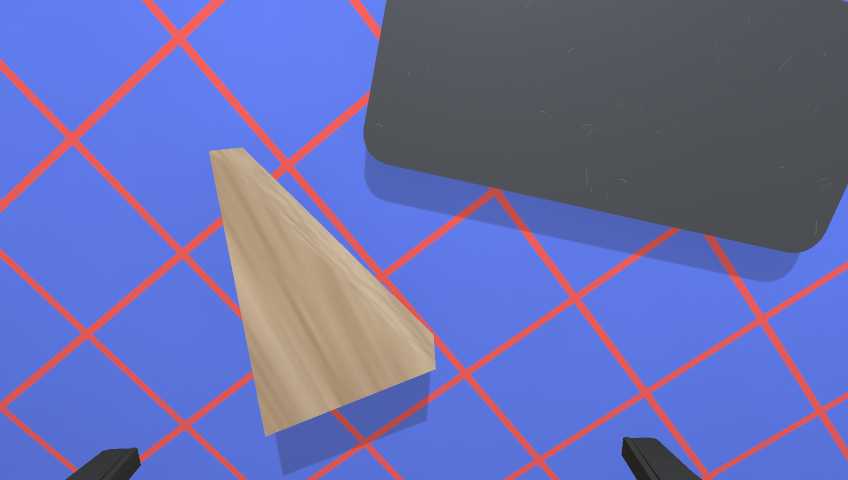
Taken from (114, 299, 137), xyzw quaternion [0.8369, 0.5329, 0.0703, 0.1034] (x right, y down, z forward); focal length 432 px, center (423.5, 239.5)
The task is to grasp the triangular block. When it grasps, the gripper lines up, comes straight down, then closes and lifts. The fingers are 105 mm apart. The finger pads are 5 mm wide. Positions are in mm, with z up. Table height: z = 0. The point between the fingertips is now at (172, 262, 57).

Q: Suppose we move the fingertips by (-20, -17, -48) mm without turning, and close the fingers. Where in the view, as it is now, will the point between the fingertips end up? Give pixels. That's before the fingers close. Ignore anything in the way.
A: (317, 314)

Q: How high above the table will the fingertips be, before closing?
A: 10 mm

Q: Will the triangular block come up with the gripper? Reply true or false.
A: true

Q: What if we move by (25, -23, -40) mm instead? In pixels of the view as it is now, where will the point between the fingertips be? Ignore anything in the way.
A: (362, 445)

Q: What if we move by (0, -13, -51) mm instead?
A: (360, 354)
